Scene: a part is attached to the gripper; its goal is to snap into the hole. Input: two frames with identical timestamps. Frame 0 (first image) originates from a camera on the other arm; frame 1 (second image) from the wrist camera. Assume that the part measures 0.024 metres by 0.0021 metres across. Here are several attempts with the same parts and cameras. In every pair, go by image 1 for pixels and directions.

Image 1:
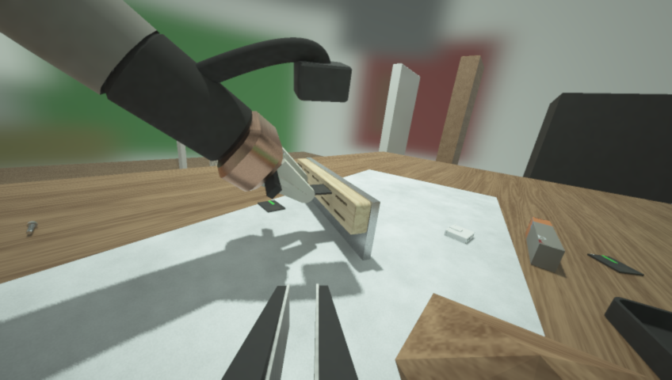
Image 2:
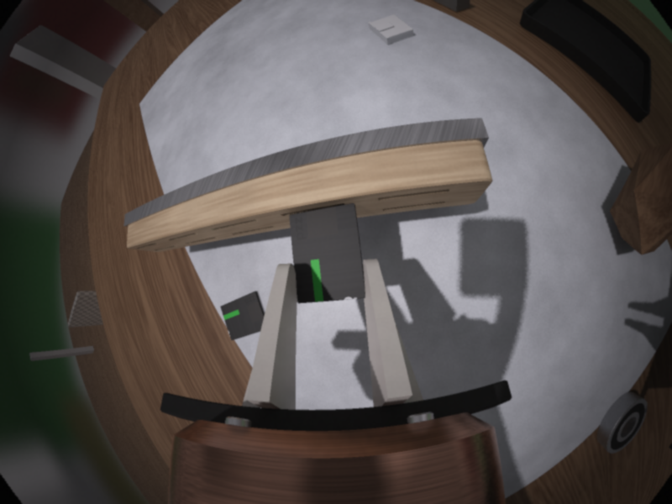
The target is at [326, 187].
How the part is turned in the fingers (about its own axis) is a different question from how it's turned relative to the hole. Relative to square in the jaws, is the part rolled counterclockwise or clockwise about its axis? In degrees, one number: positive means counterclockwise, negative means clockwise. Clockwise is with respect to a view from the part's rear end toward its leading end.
14

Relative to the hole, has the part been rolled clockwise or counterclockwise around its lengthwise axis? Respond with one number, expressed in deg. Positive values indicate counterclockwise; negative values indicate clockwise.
-2

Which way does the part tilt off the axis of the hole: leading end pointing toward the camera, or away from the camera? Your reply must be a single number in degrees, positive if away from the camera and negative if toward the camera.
1

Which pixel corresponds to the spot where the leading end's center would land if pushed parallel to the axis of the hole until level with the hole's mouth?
[327, 188]

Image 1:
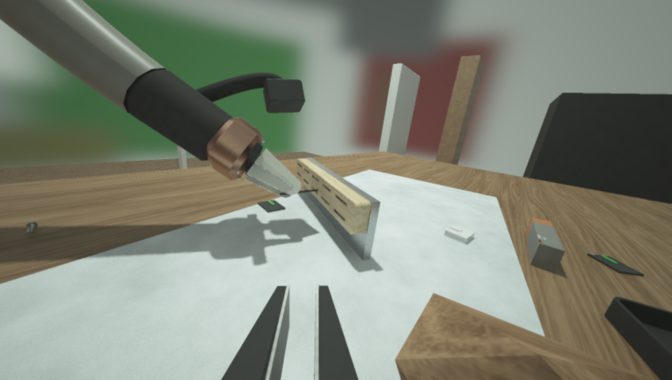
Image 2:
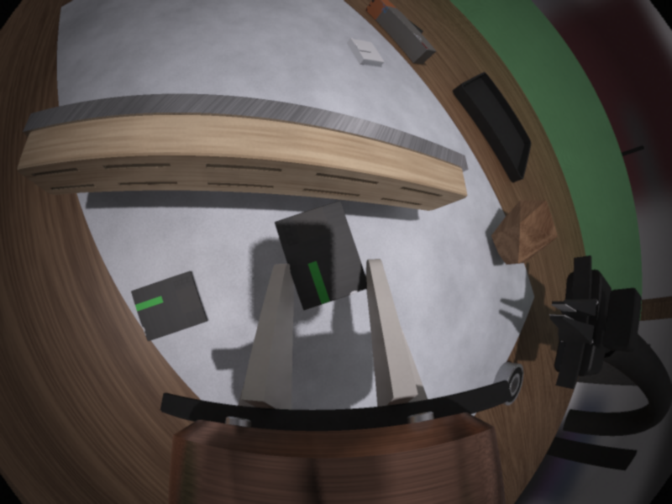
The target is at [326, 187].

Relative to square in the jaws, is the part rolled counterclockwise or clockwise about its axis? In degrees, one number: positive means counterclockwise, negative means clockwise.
-6

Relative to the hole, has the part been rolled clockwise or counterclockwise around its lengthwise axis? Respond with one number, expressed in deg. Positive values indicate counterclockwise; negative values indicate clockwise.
20

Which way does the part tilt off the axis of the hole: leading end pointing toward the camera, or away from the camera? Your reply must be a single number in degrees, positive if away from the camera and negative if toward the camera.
16

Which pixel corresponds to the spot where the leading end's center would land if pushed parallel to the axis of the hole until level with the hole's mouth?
[321, 190]

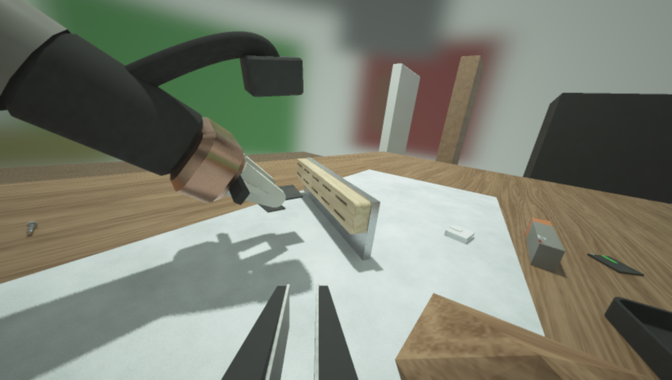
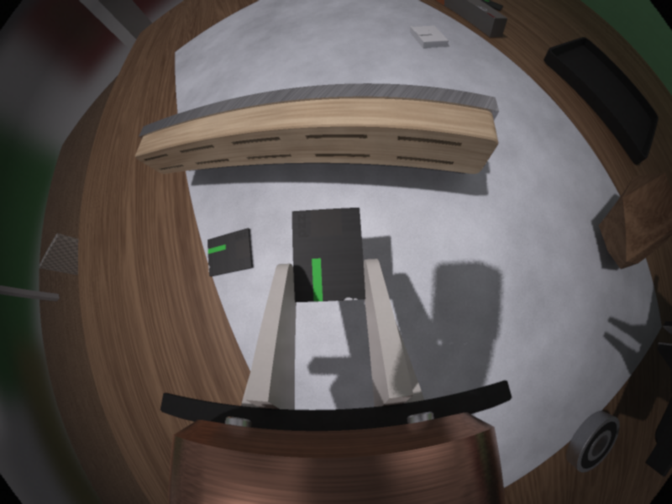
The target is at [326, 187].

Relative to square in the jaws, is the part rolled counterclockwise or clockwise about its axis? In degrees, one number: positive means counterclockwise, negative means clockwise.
0

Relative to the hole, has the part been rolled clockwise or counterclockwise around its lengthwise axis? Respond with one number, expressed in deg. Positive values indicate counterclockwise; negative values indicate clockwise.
-10

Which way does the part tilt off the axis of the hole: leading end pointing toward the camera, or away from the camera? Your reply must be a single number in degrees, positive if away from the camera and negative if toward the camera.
8

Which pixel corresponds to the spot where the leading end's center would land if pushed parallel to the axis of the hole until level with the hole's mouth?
[326, 190]

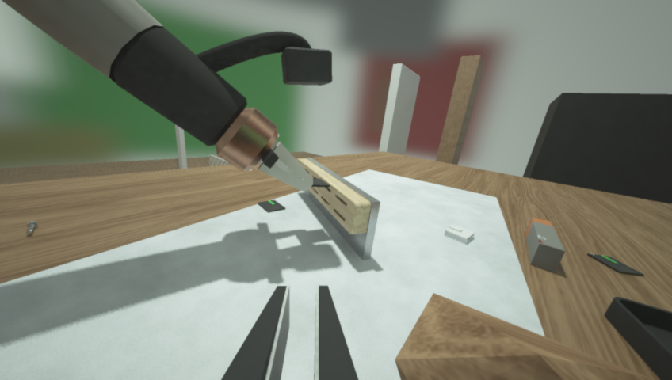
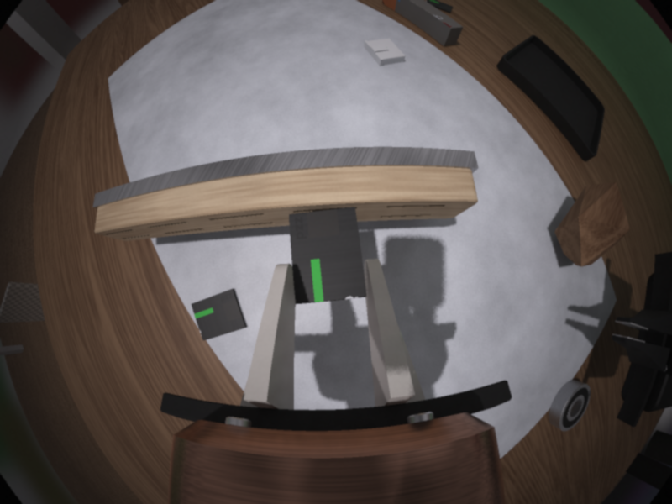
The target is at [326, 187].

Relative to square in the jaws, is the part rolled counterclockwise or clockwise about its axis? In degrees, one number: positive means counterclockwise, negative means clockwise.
0

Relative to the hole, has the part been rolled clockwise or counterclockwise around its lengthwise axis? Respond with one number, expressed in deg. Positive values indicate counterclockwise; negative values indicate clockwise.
0

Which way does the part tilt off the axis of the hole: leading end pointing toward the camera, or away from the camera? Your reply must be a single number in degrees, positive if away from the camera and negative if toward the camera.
4

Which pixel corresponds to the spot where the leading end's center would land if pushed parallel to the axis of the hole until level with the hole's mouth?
[326, 182]

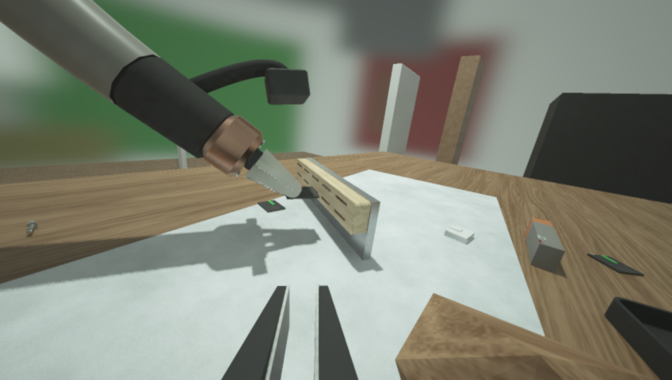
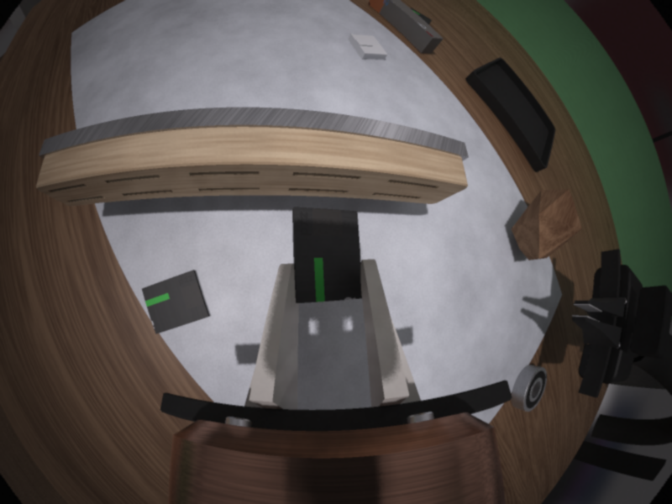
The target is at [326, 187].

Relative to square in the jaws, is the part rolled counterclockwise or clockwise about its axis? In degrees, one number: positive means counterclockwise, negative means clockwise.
-23

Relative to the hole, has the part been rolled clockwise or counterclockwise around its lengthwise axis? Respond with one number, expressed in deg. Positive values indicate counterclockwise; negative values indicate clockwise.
-7

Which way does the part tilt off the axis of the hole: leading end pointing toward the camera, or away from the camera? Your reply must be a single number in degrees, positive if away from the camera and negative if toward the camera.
0

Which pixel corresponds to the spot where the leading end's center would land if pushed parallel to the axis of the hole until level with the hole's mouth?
[326, 191]
